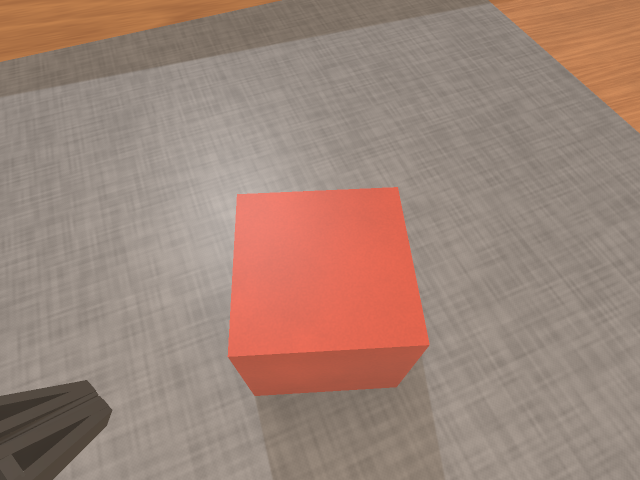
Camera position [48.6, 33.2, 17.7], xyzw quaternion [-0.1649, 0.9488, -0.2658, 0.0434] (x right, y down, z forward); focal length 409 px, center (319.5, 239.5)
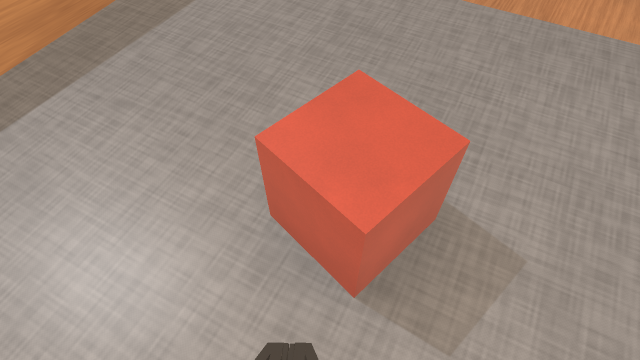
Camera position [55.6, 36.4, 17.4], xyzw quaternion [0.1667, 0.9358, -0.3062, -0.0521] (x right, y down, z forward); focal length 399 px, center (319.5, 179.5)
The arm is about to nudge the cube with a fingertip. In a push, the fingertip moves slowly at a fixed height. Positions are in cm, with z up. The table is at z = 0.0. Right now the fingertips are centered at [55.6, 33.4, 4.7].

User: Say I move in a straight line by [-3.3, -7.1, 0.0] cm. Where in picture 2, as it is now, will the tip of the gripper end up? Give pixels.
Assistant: [313, 152]

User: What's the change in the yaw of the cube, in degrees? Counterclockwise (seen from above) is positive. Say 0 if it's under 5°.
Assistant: -23

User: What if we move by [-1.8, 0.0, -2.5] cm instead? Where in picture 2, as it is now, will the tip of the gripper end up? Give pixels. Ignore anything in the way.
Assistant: [341, 352]

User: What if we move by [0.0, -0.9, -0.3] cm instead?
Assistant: [281, 325]
